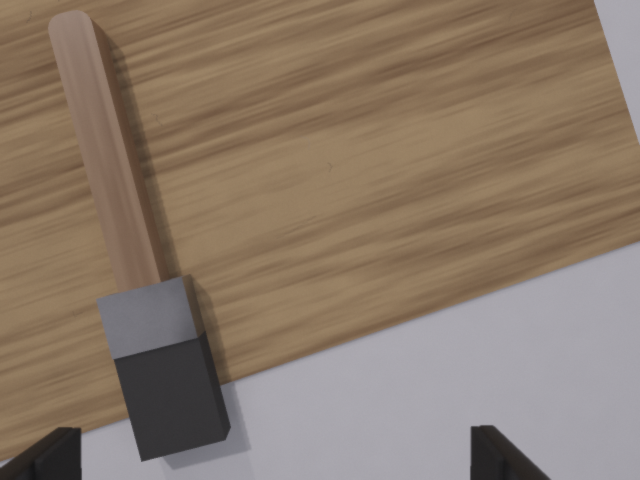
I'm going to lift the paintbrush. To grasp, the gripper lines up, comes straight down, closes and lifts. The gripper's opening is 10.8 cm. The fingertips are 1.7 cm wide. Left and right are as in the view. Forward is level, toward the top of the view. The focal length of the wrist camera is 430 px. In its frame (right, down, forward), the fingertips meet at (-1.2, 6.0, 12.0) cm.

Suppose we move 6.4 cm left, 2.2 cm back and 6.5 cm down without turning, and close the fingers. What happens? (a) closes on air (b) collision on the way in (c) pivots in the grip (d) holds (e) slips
d

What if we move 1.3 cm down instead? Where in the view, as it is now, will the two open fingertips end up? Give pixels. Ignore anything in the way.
(105, 433) and (454, 432)

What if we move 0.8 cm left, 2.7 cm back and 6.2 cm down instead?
(143, 441) and (398, 440)
